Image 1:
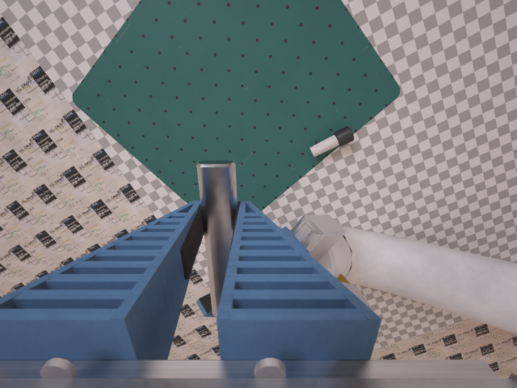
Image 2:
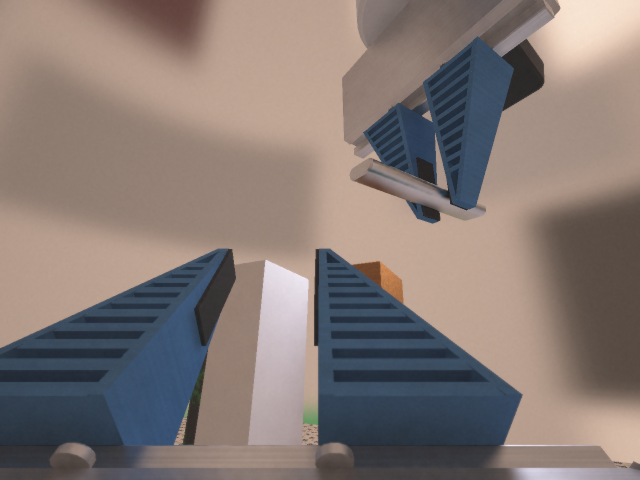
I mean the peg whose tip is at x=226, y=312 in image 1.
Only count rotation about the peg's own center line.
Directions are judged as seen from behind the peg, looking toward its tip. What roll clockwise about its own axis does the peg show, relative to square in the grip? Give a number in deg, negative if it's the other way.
-4
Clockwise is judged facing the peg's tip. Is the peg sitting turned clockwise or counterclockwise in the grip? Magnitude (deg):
4° clockwise
